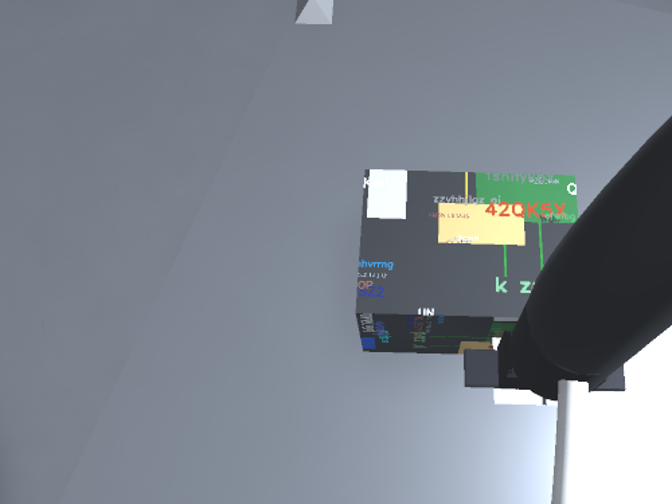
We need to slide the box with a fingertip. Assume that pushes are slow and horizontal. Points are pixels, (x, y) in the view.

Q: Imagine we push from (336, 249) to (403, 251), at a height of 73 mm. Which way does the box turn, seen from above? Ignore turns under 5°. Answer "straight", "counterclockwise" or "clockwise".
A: straight
